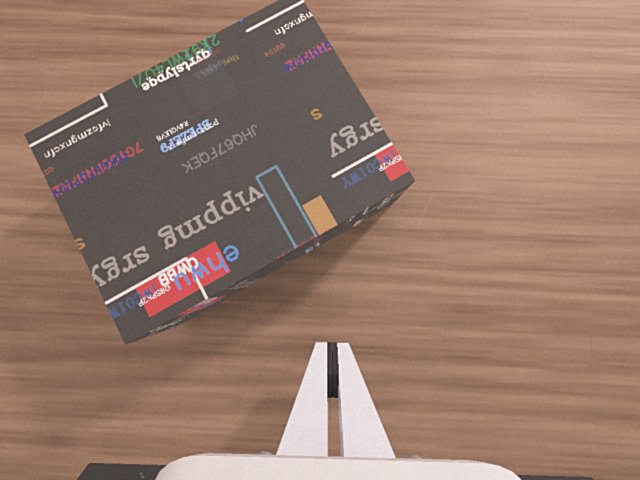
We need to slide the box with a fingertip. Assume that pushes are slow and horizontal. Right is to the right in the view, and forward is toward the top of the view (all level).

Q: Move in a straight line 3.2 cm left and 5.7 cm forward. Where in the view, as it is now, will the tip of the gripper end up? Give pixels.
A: [263, 228]

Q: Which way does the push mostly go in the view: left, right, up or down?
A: up

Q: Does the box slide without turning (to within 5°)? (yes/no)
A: yes

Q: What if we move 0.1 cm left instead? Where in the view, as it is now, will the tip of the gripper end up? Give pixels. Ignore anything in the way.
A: [328, 353]

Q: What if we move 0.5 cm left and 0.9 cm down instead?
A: [320, 348]

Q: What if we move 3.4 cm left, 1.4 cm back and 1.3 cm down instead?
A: [262, 375]
